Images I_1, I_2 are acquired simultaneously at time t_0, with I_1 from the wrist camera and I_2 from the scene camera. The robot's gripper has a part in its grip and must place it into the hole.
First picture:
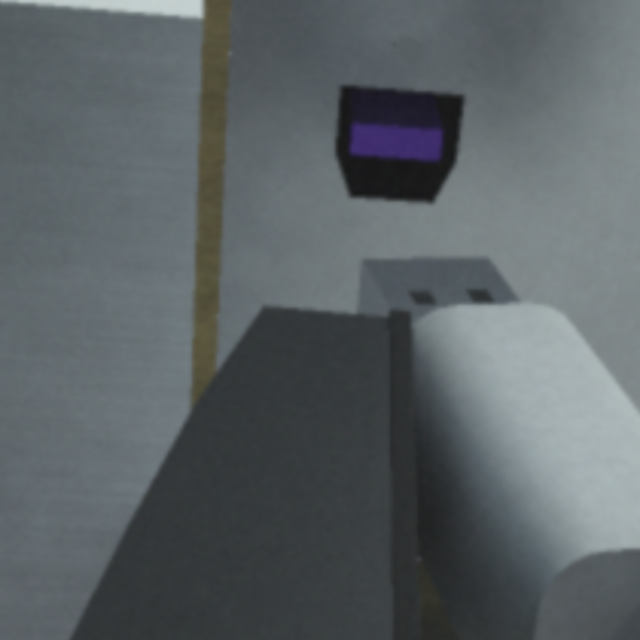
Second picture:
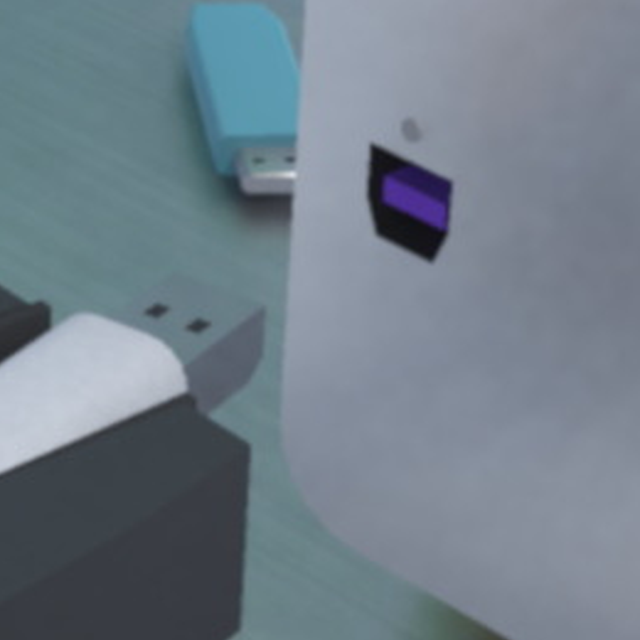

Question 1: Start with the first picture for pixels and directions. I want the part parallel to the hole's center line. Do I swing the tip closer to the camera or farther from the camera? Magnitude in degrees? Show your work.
Tip at (418, 311)
30 mm back along its center line: (586, 586)
If it were straight, that would be at (467, 586)
The difference has a component of 29.1 px farther from the camera
At about 17.14 px/mm, that's 29.1 / 17.14 = 1.7 mm
Its tail end leans asin(1.7 / 30) = 3° that way, so its tip points closer to the camera
So: 3 degrees farther
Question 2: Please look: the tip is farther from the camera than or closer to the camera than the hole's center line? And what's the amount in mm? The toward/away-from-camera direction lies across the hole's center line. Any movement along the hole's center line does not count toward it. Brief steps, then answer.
The first picture: tip at (418, 311), hole at (397, 146)
The second picture: tip at (219, 328), hole at (407, 205)
Let g be the gap along the axis, d the offset away from the first picture's camera, and s the offset to the right in the first picture
s ≈ -0.6 mm
In the first picture it looks 9.9 mm out along the axis: 0.35 g + 0.94 d + 0.01 s = 9.9
In the second picture it looks 16.5 mm out along the axis: 0.73 g + 0.28 d - 0.62 s = 16.5
Solving: g = 21.1 mm, d = 2.7 mm
So: 2.7 mm farther
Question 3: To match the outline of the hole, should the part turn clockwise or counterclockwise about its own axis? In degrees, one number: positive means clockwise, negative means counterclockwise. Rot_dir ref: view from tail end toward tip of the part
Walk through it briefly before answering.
Across its tip, its midline runs from (355, 313) to (479, 310)
Matched to the hole, that would run from (355, 313) to (479, 310)
So it's rolled about 0°
So: 0
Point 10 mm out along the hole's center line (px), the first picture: (407, 200)
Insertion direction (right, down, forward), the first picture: [-0.07, -0.59, 0.80]
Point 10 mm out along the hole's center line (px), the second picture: (320, 246)
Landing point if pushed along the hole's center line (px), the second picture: (406, 238)
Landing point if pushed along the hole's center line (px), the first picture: (395, 186)
